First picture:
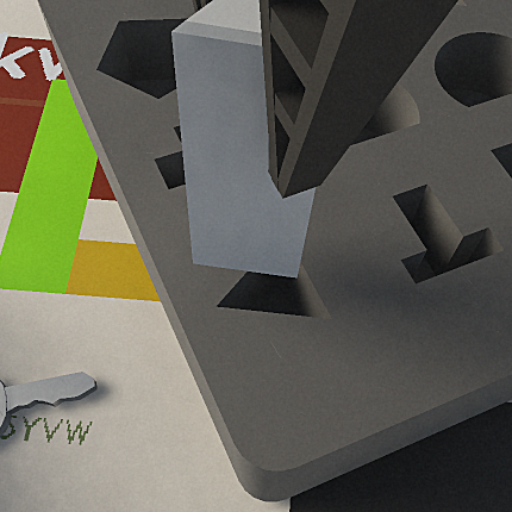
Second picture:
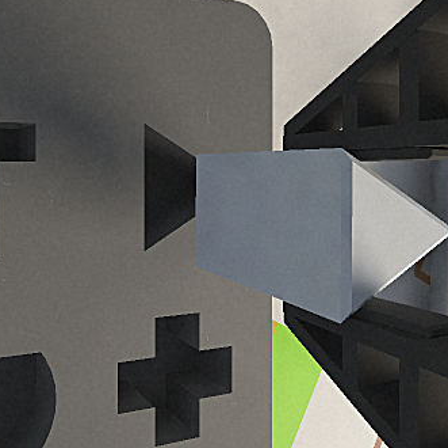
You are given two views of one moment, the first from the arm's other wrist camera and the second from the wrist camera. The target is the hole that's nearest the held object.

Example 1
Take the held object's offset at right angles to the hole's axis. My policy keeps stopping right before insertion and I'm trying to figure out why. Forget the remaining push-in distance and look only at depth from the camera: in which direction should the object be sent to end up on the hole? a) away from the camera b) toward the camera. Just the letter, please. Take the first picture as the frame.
b
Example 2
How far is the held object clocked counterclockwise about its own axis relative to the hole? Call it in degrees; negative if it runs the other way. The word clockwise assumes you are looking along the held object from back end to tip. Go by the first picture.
0
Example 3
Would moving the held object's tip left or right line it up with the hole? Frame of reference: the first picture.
right
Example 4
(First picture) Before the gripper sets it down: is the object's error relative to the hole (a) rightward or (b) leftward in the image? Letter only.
b
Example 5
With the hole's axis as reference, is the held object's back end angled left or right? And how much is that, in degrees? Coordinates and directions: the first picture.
3 degrees right
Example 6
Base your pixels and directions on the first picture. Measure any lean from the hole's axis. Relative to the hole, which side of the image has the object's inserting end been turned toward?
Left
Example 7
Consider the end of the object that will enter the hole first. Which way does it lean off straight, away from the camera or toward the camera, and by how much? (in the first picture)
Toward the camera, 2°
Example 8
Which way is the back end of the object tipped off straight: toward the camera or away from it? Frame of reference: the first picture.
The back end is tipped away from the camera.
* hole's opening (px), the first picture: [277, 284]
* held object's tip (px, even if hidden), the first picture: [248, 249]
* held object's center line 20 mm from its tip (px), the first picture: [252, 181]
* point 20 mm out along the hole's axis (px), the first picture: [281, 230]
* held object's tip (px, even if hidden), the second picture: [222, 209]
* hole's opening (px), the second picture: [177, 187]
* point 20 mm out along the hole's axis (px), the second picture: [219, 189]
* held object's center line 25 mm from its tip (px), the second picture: [284, 218]
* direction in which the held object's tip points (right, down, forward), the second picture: [-0.37, -0.01, 0.93]
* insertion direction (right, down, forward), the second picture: [-0.43, 0.00, 0.91]
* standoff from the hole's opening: 10.9 mm
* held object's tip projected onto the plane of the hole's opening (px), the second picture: [199, 206]
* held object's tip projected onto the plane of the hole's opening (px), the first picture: [249, 277]
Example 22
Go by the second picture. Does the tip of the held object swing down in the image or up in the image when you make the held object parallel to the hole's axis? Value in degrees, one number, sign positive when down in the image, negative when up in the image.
+1
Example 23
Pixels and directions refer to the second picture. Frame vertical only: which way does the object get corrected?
Toward the top
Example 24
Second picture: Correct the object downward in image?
No
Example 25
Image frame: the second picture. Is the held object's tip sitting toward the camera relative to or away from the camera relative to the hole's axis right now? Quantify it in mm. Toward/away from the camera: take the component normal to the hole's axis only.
6.3 mm away
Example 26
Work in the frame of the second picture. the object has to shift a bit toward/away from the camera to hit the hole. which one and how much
toward, 6.3 mm
